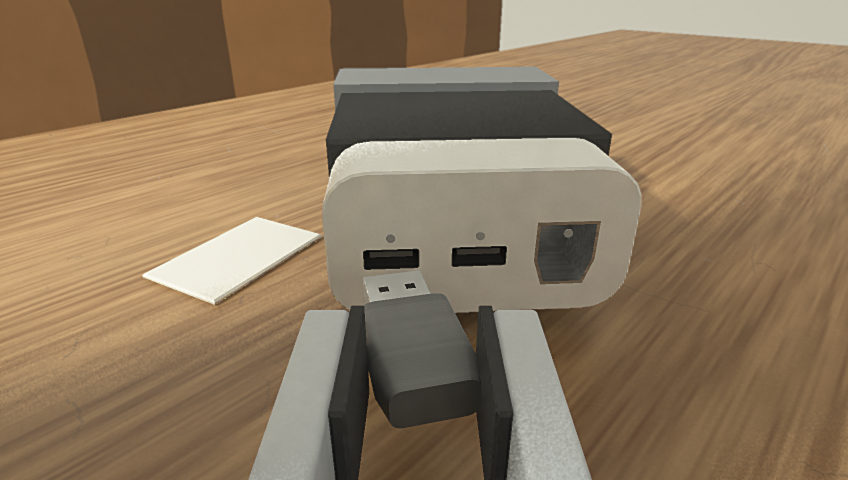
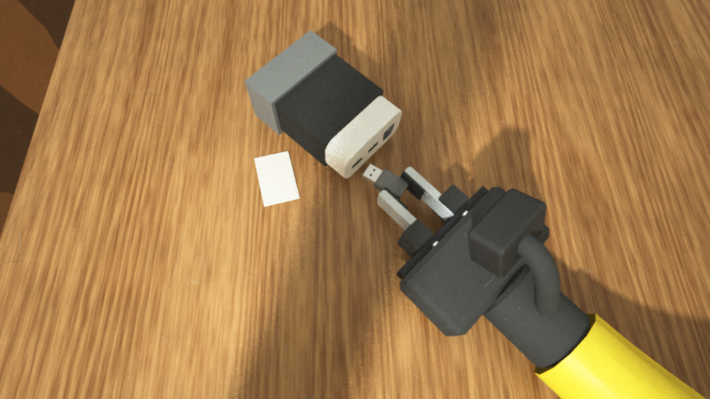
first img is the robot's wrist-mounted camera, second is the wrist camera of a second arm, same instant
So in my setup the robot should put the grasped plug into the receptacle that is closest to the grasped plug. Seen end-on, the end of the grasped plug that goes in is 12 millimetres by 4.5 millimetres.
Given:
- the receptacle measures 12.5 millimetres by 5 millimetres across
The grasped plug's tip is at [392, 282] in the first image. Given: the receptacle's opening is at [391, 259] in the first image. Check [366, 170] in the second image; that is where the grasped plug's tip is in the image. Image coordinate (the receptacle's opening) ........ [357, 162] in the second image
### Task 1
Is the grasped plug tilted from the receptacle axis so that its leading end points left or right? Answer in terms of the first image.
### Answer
Left
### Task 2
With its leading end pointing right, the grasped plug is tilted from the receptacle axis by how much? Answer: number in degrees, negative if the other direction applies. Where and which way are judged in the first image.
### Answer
-10
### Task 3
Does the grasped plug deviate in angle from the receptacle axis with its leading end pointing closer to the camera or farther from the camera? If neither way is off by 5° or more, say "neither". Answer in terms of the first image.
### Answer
neither
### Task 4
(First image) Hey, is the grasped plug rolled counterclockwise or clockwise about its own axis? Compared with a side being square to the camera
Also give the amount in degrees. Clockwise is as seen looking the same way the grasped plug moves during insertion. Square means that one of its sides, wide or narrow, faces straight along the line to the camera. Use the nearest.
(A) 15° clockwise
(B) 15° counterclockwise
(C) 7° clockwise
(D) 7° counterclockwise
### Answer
A
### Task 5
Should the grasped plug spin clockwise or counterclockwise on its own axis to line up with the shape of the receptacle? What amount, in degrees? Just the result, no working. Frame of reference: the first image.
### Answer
0°
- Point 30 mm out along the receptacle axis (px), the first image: [393, 343]
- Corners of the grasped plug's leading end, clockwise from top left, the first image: [362, 276], [420, 269], [420, 287], [363, 295]
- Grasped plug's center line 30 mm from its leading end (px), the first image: [427, 380]
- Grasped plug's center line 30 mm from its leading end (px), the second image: [398, 188]
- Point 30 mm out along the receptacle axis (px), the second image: [385, 185]
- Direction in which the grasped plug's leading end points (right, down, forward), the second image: [-0.85, -0.51, 0.15]
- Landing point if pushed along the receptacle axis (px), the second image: [357, 162]
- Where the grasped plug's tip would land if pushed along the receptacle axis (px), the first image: [391, 258]
